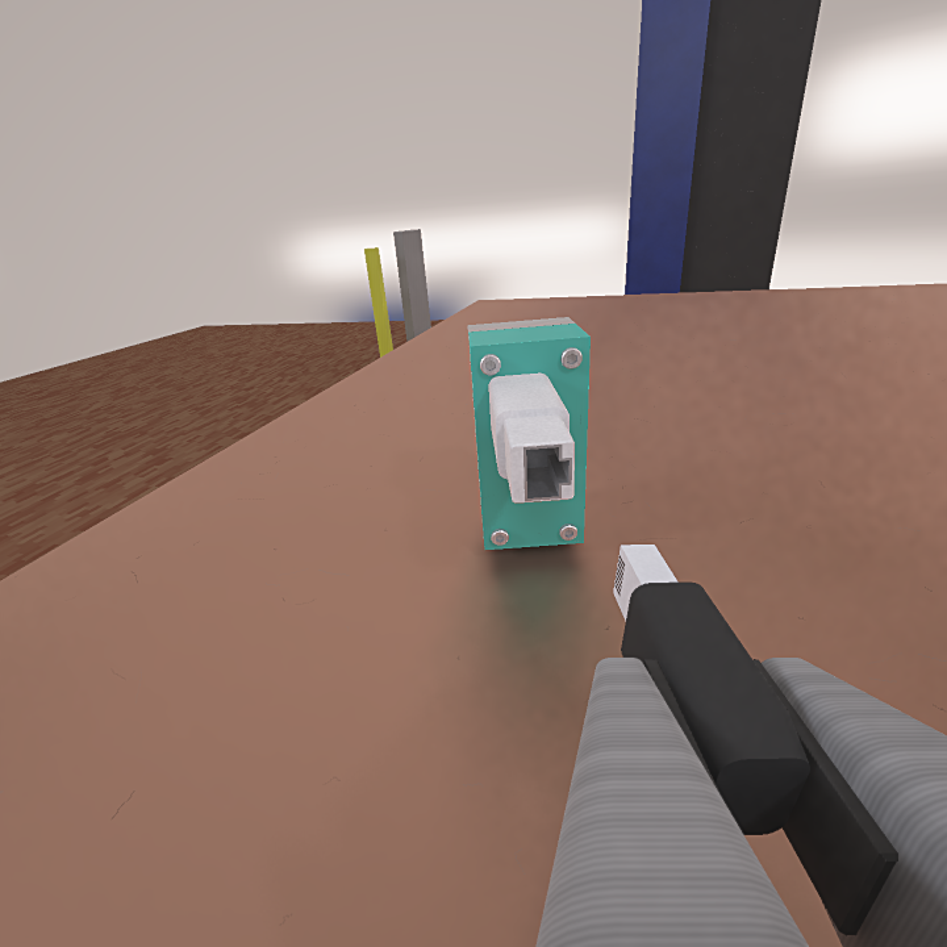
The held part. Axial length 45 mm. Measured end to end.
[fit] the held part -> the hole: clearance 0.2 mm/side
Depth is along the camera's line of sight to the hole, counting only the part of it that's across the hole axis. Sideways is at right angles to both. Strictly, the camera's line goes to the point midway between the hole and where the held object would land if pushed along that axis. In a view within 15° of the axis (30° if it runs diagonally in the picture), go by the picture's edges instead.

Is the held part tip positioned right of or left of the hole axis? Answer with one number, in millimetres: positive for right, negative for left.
9.3
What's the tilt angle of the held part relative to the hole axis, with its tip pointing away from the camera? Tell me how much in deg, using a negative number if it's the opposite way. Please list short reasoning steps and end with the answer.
If it were straight, the held part would be seen about 41° from end-on
It's seen about 41° from end-on
Its back end leans 41 - 41 = 0°
So: 0
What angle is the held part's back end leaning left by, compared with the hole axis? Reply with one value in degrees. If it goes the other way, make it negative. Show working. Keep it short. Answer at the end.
Tip at (632, 568)
30 mm back along its center line: (697, 692)
If it were straight, that would be at (696, 694)
The difference has a component of 2.0 px right
At about 7.04 px/mm, that's 2.0 / 7.04 = 0.3 mm
Its back end leans asin(0.3 / 30) = 1° that way, so its tip points left
So: -1
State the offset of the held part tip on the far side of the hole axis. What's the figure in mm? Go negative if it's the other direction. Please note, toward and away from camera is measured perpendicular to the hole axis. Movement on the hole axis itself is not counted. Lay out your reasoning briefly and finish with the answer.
Tip at (632, 568), hole at (542, 473)
Gap along the axis ≈ 17.1 mm
Pushed straight in, it lands at (609, 522)
Its miss has a component of 70.5 px farther from the camera
Scale that way ≈ 3.81 px/mm
Offset = 70.5 / 3.81 = 18.5 mm
So: 18.5
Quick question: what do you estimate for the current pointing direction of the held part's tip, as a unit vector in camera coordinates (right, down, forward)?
[-0.02, -0.44, 0.90]
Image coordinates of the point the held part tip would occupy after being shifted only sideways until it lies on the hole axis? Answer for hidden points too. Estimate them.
(556, 514)
